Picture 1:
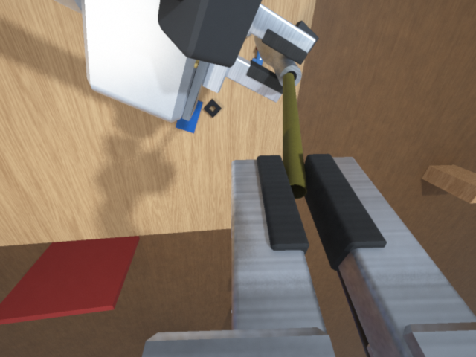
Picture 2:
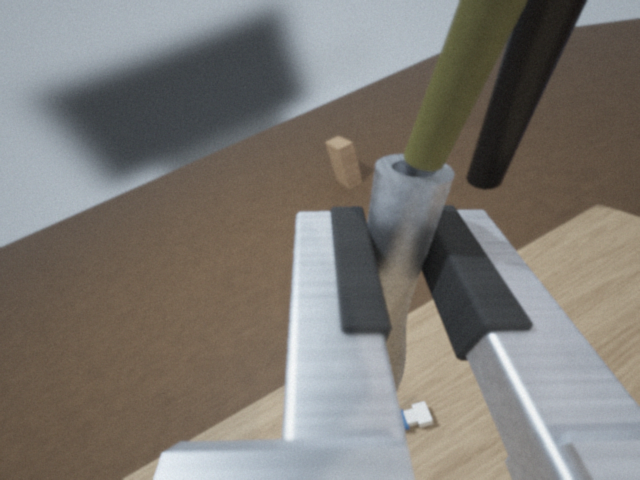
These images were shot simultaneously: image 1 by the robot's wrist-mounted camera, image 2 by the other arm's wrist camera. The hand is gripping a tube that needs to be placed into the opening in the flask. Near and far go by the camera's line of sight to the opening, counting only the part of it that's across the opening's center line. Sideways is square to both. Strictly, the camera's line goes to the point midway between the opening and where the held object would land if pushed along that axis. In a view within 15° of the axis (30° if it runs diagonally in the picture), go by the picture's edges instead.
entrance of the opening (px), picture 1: (290,77)
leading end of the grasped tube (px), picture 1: (288,78)
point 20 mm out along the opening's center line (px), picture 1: (298,91)
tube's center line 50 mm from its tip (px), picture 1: (290,122)
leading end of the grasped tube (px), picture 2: (423,159)
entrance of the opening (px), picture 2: (413,168)
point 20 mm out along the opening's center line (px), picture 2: (450,14)
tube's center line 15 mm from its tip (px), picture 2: (471,47)
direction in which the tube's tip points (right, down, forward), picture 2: [-0.08, 0.67, 0.74]
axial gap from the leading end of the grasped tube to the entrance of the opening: 2 mm
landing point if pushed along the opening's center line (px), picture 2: (420,172)
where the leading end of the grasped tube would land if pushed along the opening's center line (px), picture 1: (287,77)

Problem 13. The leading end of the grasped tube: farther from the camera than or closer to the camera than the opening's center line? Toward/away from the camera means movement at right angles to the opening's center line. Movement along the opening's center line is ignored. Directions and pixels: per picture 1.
closer

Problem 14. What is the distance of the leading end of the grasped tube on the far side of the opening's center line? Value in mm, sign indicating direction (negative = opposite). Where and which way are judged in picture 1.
-1

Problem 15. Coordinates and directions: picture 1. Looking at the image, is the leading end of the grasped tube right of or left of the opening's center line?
left

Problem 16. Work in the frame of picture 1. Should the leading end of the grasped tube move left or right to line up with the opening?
right

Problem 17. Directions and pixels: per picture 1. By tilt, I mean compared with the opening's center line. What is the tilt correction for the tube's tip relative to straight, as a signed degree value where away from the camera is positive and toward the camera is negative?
-7.0°

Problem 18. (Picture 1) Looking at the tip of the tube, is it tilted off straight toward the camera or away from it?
Away

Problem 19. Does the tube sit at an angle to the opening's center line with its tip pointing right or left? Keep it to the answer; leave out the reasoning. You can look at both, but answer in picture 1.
right

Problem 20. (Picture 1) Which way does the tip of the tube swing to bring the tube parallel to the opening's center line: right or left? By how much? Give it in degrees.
left, 8.3 degrees

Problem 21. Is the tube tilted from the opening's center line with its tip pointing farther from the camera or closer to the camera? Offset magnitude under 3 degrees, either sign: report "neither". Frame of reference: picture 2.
farther

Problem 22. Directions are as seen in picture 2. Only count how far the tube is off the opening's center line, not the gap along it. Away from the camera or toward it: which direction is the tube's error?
Toward the camera.

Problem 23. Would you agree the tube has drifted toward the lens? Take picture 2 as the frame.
Yes
